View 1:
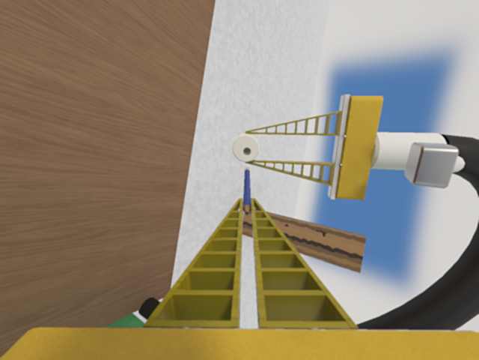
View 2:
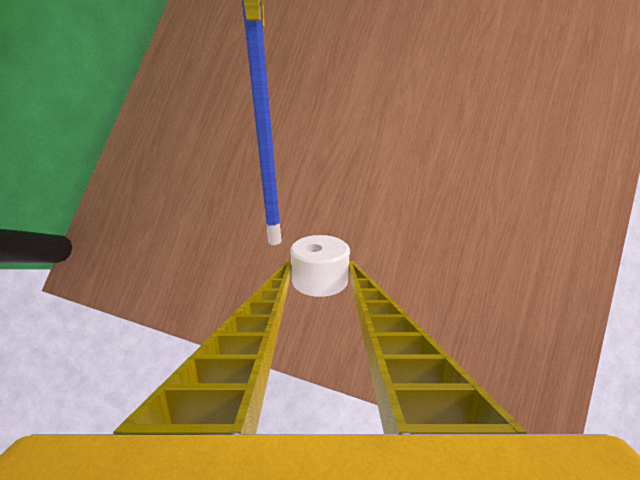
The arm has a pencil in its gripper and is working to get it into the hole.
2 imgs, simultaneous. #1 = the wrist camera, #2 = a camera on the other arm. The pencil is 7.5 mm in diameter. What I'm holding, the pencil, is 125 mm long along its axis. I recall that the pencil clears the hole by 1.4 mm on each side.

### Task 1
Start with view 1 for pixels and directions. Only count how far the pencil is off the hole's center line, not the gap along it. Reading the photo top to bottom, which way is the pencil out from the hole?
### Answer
Toward the bottom
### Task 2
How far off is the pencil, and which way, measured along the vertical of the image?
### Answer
22.6 mm toward the bottom
